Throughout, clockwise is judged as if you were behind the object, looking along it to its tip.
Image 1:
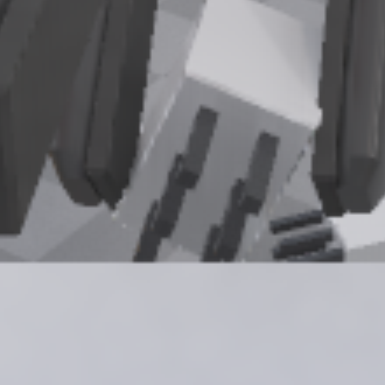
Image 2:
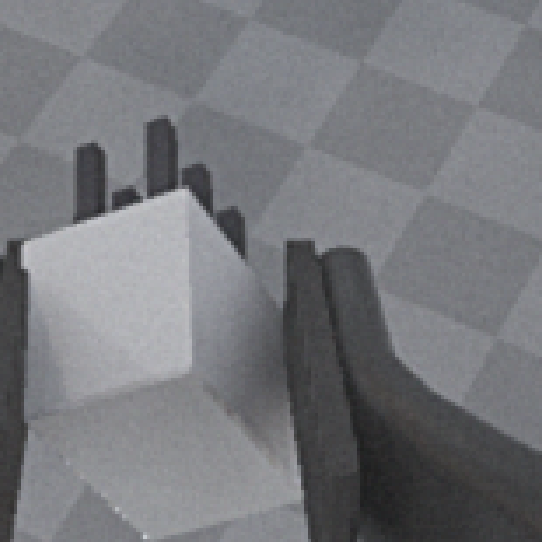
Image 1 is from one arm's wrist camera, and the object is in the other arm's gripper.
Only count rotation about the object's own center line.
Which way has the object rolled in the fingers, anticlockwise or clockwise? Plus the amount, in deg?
anticlockwise, 27°
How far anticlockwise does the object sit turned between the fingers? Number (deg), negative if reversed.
27
